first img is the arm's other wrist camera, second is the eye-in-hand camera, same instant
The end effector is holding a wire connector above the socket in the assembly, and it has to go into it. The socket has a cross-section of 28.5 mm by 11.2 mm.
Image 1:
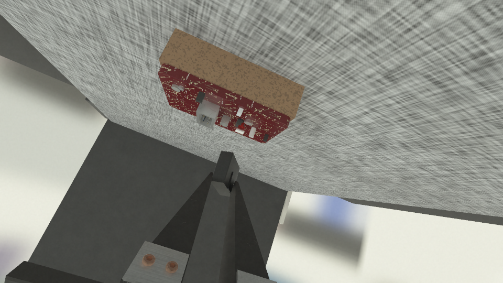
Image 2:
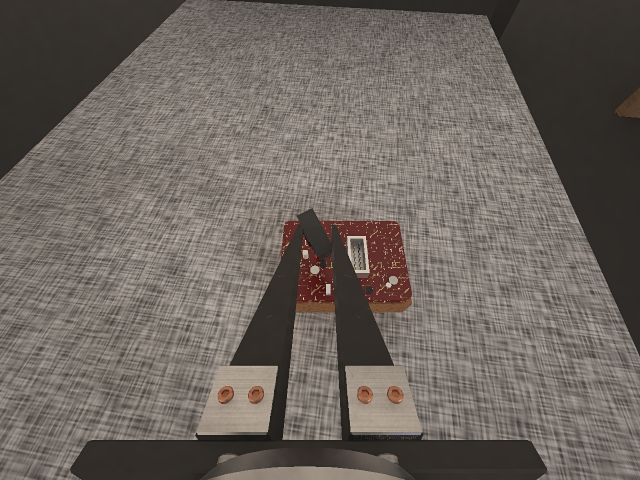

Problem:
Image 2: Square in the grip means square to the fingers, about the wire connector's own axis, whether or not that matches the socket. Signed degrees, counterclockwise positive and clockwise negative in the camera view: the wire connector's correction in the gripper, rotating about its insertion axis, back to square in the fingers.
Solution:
-27°
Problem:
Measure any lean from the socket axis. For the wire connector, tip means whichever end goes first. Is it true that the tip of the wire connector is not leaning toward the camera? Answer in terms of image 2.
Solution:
Yes
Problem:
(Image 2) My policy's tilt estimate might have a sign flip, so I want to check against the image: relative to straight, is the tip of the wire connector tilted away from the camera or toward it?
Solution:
The tip is tilted away from the camera.
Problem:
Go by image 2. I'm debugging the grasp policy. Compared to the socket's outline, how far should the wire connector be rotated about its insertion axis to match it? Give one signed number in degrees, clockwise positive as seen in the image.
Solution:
27°
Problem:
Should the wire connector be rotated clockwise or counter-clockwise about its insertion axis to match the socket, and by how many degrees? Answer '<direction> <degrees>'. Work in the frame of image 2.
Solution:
clockwise 27
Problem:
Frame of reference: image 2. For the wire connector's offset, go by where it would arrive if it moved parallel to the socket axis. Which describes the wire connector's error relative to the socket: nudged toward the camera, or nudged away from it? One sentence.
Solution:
It's nudged toward the camera.
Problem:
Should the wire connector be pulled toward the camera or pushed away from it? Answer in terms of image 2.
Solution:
pushed
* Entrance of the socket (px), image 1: (205, 120)
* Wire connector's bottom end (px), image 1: (230, 159)
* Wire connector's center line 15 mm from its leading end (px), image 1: (225, 175)
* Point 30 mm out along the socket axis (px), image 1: (191, 152)
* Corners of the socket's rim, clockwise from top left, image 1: (198, 113), (212, 118), (210, 127), (199, 123)
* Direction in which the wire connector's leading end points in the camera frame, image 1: [0.22, -0.82, 0.52]
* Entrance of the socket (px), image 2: (357, 253)
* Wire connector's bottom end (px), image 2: (316, 240)
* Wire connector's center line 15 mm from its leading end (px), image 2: (315, 236)
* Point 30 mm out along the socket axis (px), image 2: (363, 235)
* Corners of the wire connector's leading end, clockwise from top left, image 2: (301, 227), (314, 221), (332, 254), (318, 261)
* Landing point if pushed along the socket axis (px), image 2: (317, 255)
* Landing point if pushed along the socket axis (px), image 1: (240, 134)
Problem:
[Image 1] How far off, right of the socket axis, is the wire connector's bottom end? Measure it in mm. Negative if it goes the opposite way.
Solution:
33.1
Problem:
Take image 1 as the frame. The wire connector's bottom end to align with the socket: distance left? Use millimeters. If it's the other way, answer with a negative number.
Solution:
33.1
